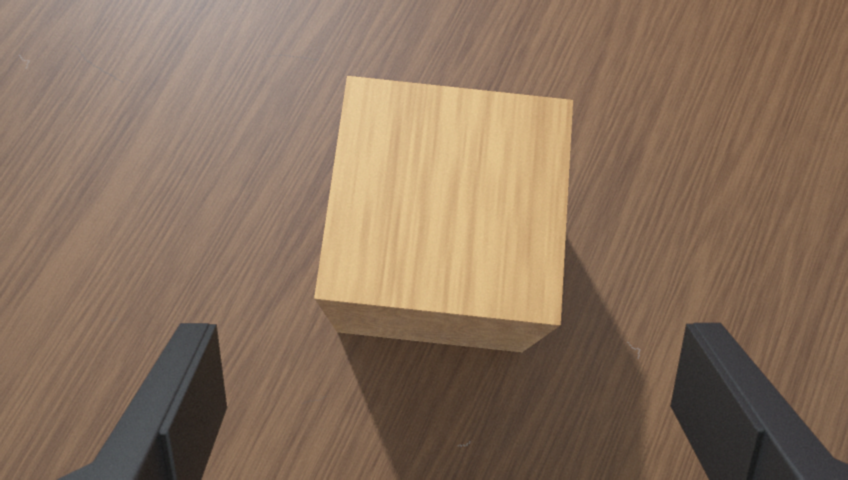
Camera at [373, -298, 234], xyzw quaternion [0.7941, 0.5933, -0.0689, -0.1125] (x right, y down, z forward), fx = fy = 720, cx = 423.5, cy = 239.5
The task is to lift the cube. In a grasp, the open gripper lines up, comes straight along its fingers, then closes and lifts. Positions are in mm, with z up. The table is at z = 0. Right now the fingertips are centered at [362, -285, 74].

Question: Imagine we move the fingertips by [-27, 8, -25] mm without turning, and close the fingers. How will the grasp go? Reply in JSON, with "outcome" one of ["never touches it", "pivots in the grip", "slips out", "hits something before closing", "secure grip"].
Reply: {"outcome": "secure grip"}

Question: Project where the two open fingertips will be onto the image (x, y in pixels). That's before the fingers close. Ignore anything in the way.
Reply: [252, 267] and [632, 267]

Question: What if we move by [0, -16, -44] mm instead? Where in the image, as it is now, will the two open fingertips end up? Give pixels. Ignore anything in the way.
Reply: [205, 397] and [567, 396]

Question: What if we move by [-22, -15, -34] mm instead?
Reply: [182, 315] and [553, 315]

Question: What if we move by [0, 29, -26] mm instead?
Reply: [360, 342] and [746, 341]

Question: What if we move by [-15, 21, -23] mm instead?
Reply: [312, 294] and [696, 294]

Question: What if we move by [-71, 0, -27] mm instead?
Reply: [190, 127] and [548, 129]

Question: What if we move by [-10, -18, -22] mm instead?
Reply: [163, 355] and [562, 354]
